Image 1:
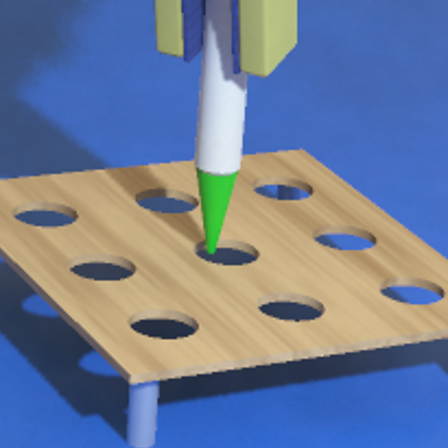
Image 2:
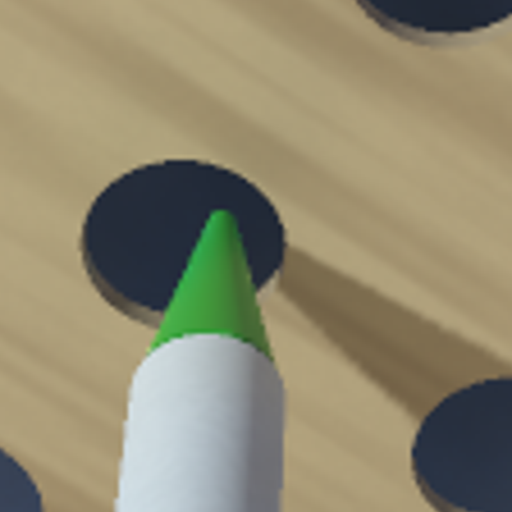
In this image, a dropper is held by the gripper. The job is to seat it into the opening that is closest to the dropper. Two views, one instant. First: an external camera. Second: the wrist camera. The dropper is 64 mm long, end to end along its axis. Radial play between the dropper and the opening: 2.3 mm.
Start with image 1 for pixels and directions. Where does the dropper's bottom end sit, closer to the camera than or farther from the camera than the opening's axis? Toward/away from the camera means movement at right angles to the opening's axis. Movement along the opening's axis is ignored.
Closer
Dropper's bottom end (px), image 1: [210, 251]
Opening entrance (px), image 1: [226, 251]
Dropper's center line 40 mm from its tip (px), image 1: [226, 47]
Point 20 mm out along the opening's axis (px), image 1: [234, 152]
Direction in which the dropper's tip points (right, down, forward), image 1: [-0.12, 0.85, 0.51]
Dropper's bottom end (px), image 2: [222, 221]
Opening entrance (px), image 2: [184, 247]
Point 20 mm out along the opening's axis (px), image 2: [163, 454]
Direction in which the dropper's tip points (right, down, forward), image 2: [0.01, -0.46, 0.89]
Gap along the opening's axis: 0.2 mm
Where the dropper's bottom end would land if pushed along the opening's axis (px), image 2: [222, 220]
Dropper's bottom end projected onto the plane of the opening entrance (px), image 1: [210, 252]

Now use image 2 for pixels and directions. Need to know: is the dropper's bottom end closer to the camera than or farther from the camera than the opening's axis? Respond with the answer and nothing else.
Closer
